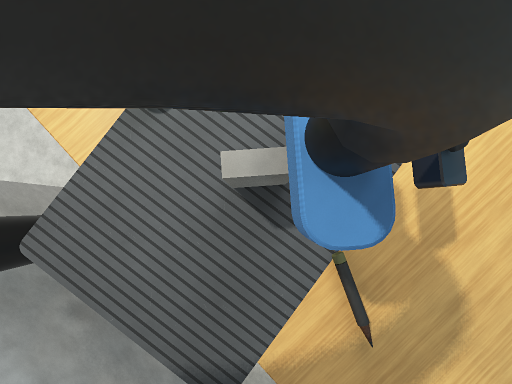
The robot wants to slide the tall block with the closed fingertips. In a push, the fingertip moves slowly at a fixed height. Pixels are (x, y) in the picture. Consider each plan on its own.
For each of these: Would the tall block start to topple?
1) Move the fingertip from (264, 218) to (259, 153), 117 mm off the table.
Yes.
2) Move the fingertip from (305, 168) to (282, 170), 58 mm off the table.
No.
